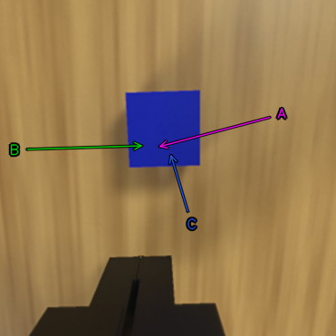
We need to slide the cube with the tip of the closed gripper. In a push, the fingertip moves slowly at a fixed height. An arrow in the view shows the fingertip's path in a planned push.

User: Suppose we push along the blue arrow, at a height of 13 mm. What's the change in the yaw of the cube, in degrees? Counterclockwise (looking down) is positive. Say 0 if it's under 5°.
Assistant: 0
